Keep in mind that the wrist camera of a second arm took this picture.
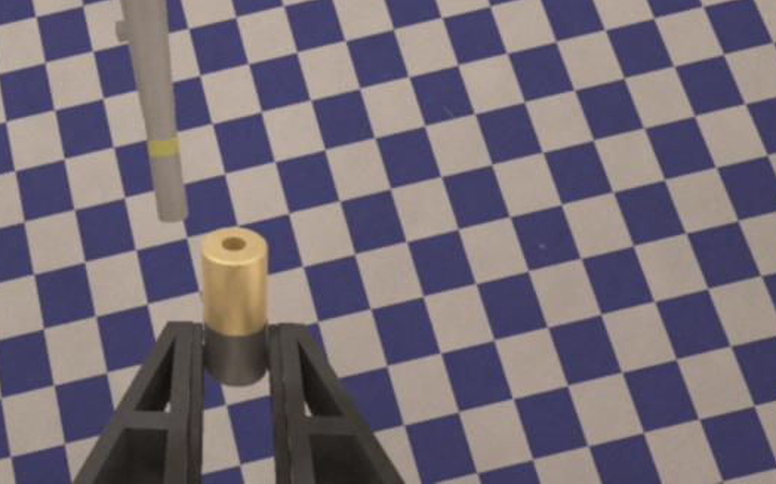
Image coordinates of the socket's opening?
[233, 243]
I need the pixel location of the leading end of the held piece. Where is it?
[173, 217]
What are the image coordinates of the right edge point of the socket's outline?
[246, 243]
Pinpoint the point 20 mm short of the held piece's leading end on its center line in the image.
[150, 52]
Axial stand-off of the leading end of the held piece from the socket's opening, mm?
21.7 mm
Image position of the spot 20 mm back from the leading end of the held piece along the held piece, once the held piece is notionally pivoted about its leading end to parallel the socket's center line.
[165, 57]
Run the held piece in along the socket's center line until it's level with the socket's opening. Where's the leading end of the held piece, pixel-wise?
[180, 367]
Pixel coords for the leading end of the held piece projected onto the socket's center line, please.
[231, 121]
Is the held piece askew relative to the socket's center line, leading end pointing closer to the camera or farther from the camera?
Closer
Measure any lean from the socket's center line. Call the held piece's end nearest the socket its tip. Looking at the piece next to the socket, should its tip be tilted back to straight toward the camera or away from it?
Its tip should be tilted back away from the camera.
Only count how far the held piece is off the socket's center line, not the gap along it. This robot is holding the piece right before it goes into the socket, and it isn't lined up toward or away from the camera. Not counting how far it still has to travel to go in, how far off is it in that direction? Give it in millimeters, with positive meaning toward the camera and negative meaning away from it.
+28.2 mm
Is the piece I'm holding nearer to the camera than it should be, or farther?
It's nearer than it should be.
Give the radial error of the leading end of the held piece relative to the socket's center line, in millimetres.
29.4 mm
